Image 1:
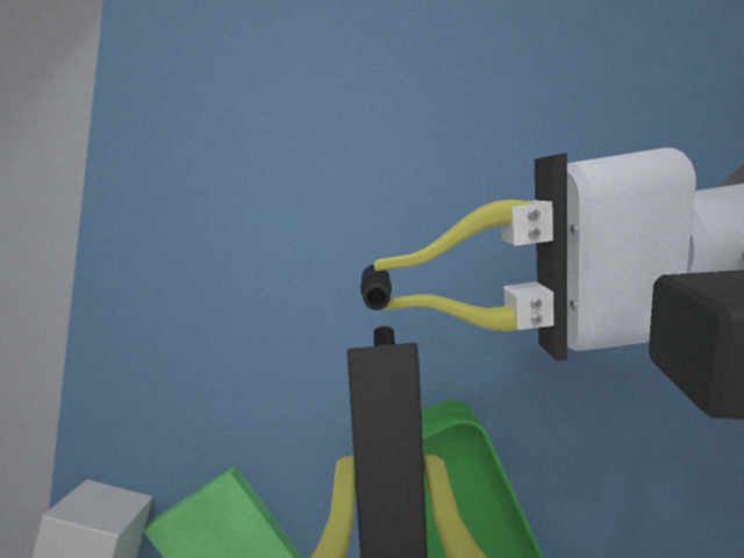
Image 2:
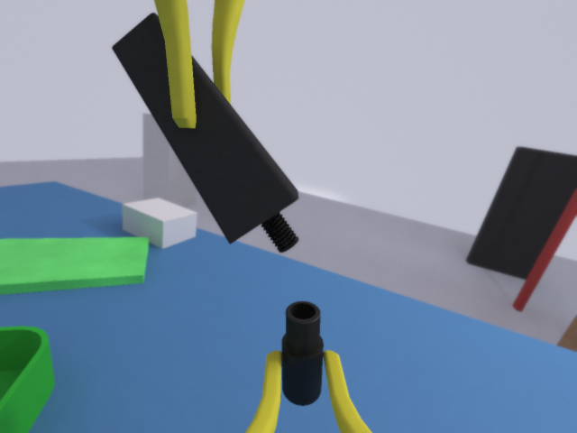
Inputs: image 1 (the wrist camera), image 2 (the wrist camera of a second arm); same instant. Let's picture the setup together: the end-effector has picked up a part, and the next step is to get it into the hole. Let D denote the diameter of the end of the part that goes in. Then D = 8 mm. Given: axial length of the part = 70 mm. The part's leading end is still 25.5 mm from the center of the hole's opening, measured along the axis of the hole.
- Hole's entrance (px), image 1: (376, 297)
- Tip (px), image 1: (383, 331)
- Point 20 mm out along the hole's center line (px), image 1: (377, 313)
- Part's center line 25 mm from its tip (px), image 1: (387, 397)
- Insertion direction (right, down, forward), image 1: [-0.01, -0.26, 0.97]
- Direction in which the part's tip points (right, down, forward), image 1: [-0.02, -0.76, 0.65]
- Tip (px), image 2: (289, 245)
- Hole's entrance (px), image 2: (303, 310)
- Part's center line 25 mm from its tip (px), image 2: (243, 180)
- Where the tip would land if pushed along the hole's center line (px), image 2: (289, 313)
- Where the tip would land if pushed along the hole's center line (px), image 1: (381, 307)
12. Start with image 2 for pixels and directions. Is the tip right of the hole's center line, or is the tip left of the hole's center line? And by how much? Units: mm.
Left, 5 mm
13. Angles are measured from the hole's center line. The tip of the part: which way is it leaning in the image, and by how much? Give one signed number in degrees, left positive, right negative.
-34°
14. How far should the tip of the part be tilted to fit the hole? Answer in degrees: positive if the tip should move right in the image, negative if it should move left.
-34°
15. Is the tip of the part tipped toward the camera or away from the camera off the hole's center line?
Toward
